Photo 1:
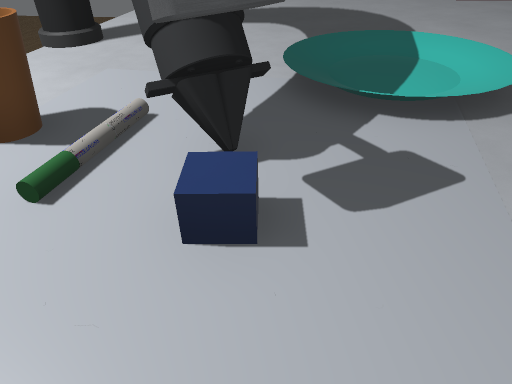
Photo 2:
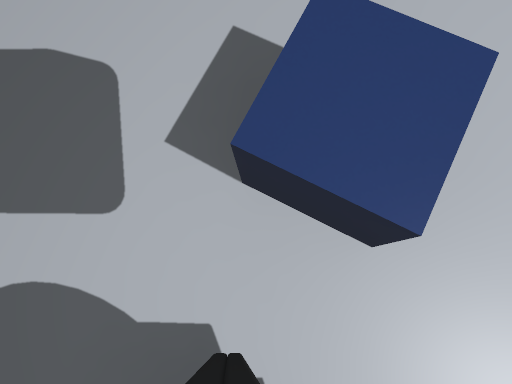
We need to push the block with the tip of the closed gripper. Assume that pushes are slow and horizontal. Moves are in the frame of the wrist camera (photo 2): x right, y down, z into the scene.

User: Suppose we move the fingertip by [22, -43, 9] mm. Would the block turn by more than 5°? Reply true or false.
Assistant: false

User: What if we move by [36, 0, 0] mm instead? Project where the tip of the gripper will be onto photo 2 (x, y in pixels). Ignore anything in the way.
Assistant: [380, 366]

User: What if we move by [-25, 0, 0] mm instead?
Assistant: [123, 366]

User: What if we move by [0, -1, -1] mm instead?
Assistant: [228, 362]
